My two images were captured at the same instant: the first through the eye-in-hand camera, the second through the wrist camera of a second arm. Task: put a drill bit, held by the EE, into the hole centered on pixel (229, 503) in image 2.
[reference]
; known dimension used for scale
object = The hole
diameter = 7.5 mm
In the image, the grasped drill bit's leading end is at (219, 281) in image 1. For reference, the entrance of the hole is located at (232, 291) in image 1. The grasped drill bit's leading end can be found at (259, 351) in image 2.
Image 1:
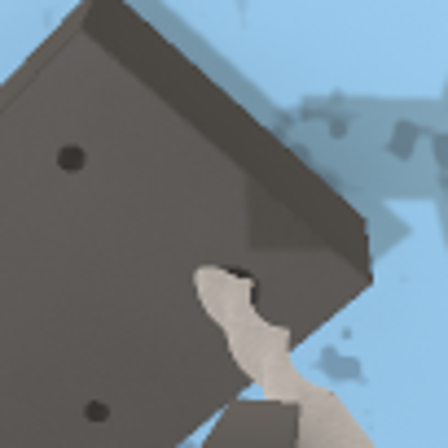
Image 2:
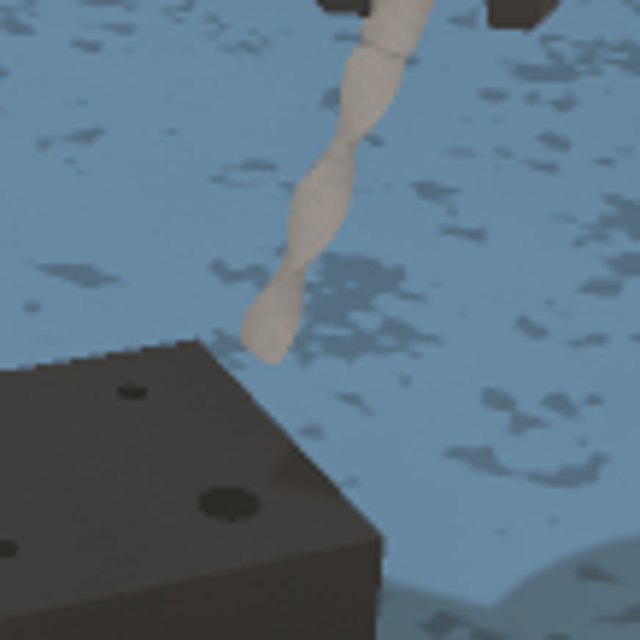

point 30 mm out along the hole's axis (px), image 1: (224, 433)
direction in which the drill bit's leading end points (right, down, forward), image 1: [-0.36, -0.39, 0.85]
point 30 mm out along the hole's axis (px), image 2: (242, 262)
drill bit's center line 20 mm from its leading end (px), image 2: (324, 193)
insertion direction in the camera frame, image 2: [-0.08, 0.81, 0.58]
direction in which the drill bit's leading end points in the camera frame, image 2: [-0.38, 0.80, 0.46]
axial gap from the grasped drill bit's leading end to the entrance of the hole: 14 mm
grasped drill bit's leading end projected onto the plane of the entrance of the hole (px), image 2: (252, 460)
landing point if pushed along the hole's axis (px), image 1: (224, 222)
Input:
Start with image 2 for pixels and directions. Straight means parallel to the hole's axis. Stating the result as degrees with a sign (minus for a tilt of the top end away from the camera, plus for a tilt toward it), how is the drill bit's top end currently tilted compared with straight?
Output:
-6°
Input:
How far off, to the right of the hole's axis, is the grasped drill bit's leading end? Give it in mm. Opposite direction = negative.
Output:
2
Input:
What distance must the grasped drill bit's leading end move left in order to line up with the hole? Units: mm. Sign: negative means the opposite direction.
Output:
2
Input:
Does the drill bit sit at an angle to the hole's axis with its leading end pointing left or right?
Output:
left
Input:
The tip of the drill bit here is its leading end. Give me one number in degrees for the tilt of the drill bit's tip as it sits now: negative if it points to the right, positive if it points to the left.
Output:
+18°
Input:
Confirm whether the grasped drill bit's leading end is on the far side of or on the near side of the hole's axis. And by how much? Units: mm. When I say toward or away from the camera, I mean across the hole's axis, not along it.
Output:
far side, 10 mm
